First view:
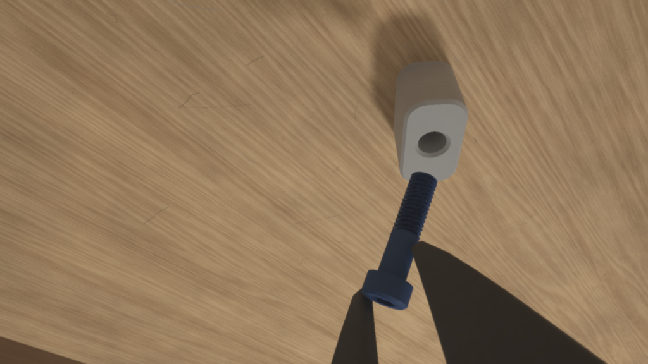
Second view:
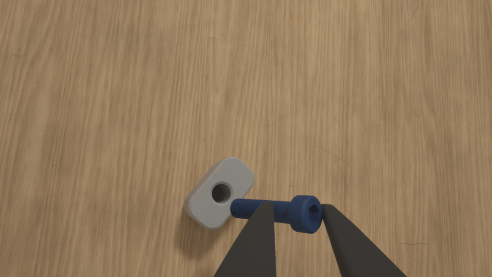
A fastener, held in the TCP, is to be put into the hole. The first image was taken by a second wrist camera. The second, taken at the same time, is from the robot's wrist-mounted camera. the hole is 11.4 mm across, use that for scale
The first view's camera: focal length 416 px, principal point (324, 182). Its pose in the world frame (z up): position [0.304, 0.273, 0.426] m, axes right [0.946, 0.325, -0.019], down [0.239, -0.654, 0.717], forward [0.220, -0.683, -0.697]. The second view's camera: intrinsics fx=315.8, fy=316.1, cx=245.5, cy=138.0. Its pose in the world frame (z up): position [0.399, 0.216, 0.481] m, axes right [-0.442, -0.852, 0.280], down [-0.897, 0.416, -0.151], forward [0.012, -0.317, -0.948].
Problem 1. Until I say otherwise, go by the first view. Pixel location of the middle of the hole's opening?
(432, 144)
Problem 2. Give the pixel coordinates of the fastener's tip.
(424, 178)
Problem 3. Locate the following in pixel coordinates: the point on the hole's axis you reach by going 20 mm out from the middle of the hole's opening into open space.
(441, 180)
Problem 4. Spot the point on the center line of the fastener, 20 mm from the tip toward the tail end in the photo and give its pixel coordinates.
(407, 227)
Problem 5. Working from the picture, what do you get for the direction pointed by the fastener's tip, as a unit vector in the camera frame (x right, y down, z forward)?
[0.38, -0.85, 0.38]
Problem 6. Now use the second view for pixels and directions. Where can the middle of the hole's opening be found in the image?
(221, 193)
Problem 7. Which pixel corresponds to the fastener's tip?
(236, 208)
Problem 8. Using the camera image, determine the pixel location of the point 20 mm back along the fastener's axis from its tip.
(265, 210)
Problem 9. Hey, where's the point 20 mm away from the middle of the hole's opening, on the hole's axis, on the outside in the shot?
(229, 194)
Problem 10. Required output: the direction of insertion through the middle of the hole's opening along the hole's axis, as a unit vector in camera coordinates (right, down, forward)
[-0.28, 0.15, 0.95]
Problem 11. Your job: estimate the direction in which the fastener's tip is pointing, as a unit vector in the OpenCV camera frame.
[-0.71, 0.10, 0.70]
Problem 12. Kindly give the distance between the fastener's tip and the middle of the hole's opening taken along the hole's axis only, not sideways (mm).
22.1
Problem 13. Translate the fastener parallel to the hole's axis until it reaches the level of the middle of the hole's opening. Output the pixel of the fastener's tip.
(227, 205)
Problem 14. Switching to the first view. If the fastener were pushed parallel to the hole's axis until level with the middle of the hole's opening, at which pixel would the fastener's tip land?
(416, 138)
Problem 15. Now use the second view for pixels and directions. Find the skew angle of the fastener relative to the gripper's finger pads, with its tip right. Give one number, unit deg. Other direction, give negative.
-48
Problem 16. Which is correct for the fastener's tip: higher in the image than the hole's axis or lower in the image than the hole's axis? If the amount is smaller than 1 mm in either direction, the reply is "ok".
Lower
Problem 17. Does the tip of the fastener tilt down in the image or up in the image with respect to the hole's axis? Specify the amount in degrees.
1 deg up
